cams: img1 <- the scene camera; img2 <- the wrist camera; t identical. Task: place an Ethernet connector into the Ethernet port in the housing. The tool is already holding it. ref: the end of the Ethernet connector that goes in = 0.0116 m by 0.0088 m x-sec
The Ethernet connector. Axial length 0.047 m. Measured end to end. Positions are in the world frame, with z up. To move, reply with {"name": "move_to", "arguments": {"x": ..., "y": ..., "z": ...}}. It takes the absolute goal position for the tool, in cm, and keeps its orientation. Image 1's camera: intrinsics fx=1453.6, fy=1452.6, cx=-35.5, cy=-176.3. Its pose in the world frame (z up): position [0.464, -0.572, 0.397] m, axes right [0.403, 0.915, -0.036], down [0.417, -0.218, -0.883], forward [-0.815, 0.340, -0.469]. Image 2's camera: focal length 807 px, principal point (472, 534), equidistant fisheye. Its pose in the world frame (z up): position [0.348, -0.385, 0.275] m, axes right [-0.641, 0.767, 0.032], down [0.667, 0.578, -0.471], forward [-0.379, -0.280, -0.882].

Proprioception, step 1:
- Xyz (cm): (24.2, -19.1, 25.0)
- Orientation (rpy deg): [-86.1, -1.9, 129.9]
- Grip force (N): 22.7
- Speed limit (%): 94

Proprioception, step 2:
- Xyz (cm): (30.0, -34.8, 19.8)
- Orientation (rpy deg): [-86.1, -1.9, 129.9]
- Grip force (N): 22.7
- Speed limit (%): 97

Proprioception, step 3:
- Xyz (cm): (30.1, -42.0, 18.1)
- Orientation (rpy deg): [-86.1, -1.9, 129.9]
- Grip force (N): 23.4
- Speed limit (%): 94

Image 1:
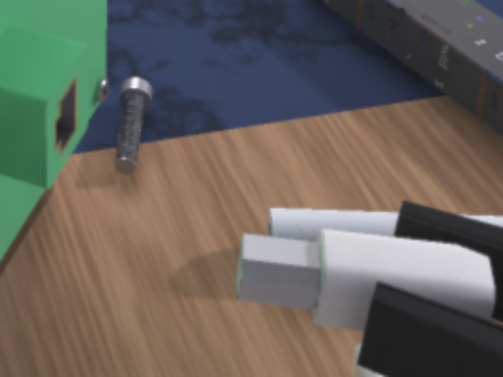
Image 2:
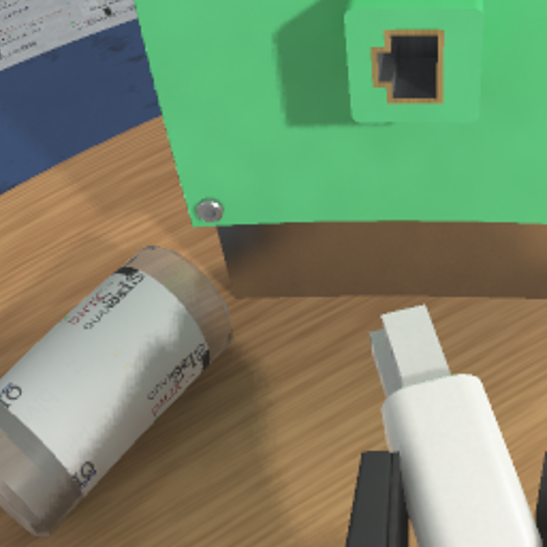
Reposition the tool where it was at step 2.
{"name": "move_to", "arguments": {"x": 30.0, "y": -34.8, "z": 19.8}}
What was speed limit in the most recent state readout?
94%
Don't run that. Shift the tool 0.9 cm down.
{"name": "move_to", "arguments": {"x": 30.1, "y": -42.0, "z": 17.2}}
